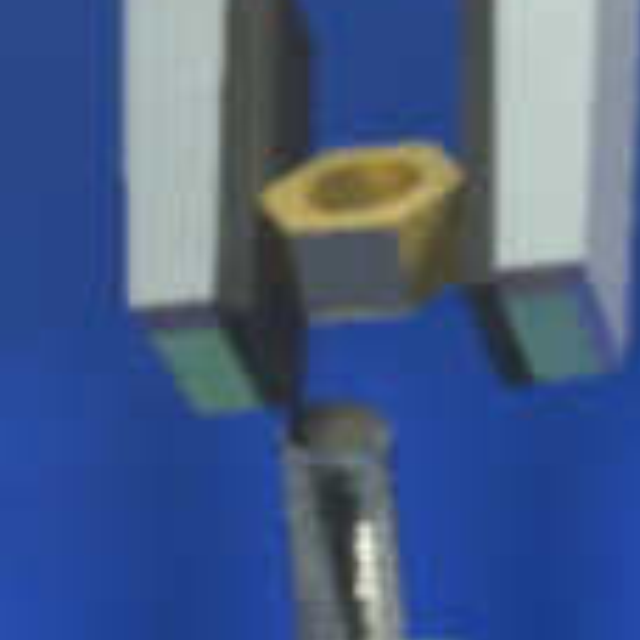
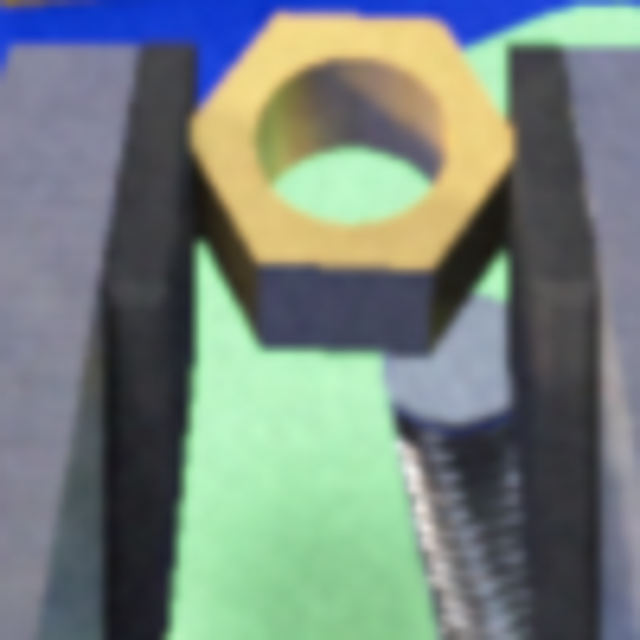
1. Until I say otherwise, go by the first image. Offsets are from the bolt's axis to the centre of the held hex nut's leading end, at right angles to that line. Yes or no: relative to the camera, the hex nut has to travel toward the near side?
Yes
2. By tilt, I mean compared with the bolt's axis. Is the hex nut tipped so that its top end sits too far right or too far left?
left
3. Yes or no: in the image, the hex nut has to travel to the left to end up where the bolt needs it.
Yes
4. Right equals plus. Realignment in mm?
-2.9 mm
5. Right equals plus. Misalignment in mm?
2.9 mm
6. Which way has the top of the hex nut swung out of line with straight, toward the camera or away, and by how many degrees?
Away from the camera, 8°
